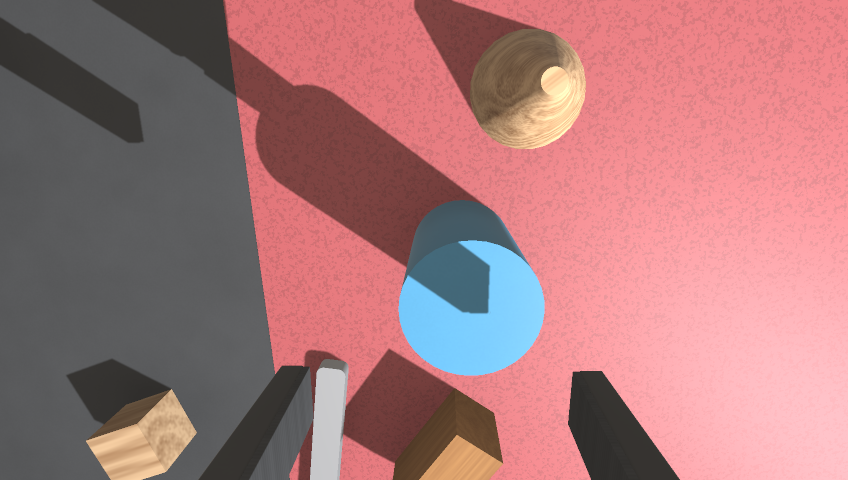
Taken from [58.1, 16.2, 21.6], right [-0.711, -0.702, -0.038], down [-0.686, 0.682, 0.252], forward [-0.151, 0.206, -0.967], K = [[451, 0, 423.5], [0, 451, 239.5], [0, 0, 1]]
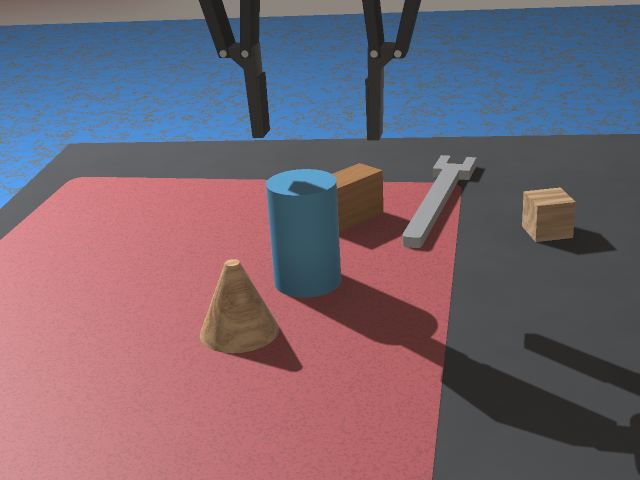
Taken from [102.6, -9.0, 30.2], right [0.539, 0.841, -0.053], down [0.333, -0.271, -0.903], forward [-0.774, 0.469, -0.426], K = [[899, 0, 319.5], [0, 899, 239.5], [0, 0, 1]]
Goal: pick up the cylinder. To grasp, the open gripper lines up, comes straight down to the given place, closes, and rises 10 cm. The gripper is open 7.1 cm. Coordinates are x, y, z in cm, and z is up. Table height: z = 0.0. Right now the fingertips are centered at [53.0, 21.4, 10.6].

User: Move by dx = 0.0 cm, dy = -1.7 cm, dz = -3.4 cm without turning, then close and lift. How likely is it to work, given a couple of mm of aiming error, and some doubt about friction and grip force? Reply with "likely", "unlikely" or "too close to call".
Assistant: likely
